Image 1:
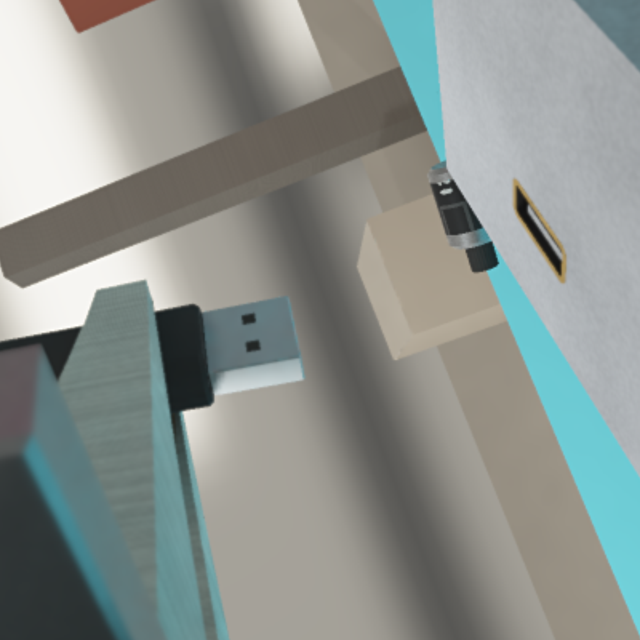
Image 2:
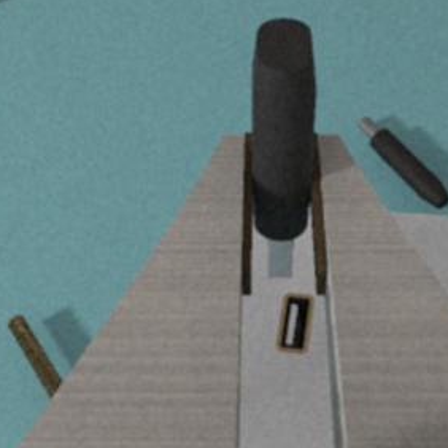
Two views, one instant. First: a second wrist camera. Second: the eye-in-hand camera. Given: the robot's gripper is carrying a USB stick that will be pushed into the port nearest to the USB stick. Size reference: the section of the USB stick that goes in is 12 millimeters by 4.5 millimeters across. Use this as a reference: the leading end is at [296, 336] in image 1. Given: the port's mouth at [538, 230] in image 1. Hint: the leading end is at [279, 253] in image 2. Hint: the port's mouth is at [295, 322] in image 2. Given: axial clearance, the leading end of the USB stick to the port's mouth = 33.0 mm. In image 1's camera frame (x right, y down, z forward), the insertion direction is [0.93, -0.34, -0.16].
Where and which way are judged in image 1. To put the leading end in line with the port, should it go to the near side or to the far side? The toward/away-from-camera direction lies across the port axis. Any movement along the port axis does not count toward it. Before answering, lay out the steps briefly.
Image 1: leading end at [296, 336], port at [538, 230]
Image 2: leading end at [279, 253], port at [295, 322]
Let g be the gap along the axis, d the offset away from image 1's camera, and s the offset downward in image 1
s ≈ 2.2 mm
In image 1 it looks 31.2 mm out along the axis: 0.96 g + 0.28 d = 31.2
In image 2 it looks -0.9 mm across the axis (right is positive): -0.6 d - 0.8 s = -0.9
Solving: g = 32.9 mm, d = -1.4 mm
Answer: far side

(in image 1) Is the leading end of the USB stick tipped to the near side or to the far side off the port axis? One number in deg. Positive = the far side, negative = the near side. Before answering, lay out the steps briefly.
If it were straight, the USB stick would be seen about 88° from end-on
It's seen about 89° from end-on
Its back end leans 89 - 88 = 1° to the far side, so its leading end points to the near side
Answer: -1

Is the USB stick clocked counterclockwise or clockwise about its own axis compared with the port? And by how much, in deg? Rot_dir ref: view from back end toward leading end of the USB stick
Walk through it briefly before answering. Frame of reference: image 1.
Across its leading end, its midline runs from [294, 324] to [298, 348]
Matched to the port, that would run from [294, 326] to [298, 346]
So it's rolled about 10° counterclockwise
Answer: counterclockwise, 10 deg
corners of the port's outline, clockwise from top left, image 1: [516, 183], [563, 251], [561, 278], [516, 210]
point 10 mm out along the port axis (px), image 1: [460, 258]
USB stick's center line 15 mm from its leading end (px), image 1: [184, 357]
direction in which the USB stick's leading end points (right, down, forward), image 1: [0.97, -0.18, -0.17]
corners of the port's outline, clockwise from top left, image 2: [287, 296], [310, 298], [303, 350], [279, 347]
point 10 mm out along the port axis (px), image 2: [291, 300]
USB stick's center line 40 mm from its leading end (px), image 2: [283, 82]
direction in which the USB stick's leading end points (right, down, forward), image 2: [0.00, 0.72, 0.69]
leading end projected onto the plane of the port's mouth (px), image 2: [293, 333]
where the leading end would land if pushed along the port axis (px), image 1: [548, 245]
